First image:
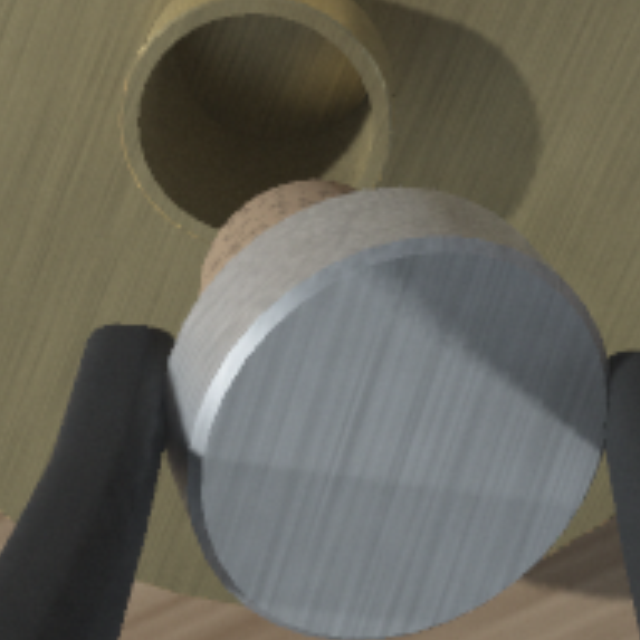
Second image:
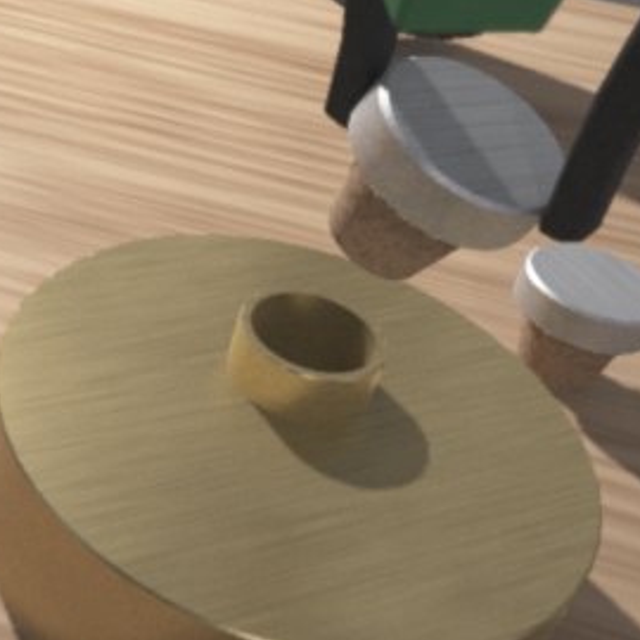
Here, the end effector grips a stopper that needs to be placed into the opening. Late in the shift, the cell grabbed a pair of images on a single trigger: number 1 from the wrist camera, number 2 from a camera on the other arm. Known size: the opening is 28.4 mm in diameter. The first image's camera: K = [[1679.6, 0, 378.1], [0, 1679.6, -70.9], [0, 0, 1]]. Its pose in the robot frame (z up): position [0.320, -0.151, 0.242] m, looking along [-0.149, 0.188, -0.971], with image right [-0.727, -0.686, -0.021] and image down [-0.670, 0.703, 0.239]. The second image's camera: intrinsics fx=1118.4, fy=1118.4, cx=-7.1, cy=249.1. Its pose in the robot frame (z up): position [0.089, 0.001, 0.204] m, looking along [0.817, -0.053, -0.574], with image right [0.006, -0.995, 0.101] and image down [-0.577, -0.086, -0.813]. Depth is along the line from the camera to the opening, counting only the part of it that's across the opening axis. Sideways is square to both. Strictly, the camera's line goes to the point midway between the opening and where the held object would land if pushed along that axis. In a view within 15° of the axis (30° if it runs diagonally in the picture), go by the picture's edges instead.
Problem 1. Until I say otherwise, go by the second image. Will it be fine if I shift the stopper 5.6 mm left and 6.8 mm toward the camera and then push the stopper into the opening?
Not yet. That move goes the wrong way. Swing the stopper's back end 18 deg left and 10 deg away from the camera, pivoting on its leading end. Shift the stopper 5.6 mm left and 6.8 mm away from the camera. Then guide it straight in.
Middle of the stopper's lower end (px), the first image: [302, 277]
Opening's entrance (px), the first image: [255, 126]
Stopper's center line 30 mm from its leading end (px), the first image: [401, 433]
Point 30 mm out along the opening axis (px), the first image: [228, 230]
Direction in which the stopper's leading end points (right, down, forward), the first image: [-0.32, -0.26, 0.91]
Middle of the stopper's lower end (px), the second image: [375, 236]
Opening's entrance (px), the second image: [313, 331]
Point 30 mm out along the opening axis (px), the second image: [351, 220]
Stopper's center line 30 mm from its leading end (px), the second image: [467, 138]
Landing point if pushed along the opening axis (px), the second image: [332, 356]
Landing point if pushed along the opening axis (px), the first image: [319, 160]
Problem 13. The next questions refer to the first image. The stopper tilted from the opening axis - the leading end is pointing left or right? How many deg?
Left, 20 deg
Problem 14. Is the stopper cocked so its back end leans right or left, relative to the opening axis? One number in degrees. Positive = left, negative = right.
-20
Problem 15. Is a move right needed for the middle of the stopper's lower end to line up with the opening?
No
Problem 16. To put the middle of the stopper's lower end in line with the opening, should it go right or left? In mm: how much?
Left, 8.4 mm
